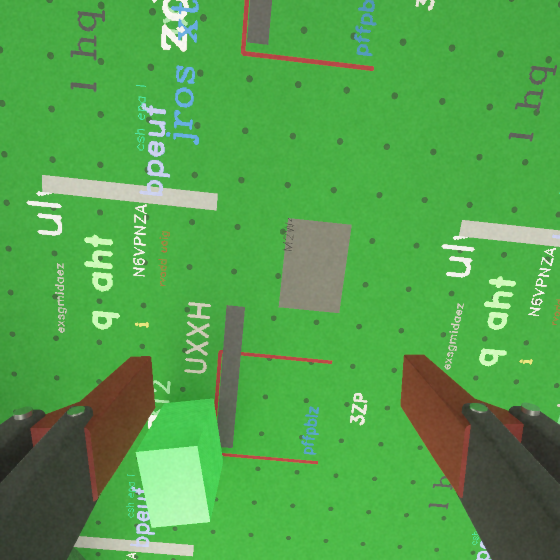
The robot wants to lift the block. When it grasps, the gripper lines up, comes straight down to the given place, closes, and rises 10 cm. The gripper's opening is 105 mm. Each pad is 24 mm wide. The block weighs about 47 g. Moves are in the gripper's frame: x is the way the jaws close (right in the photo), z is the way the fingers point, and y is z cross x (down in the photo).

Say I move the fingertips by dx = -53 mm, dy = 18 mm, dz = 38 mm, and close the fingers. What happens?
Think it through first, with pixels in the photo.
Open fingertips: [82, 380] and [277, 379]
Their height above the table: 14 mm
Way in: clear.
Between the pads: nothing. They close 7 mm to the side of it.
Answer: The fingers miss it, and close on air.
